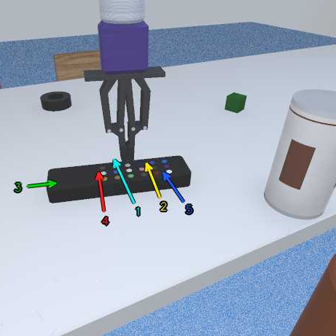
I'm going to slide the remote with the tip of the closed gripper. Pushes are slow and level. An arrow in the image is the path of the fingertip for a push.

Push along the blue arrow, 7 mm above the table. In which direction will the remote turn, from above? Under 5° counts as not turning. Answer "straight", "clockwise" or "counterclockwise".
counterclockwise
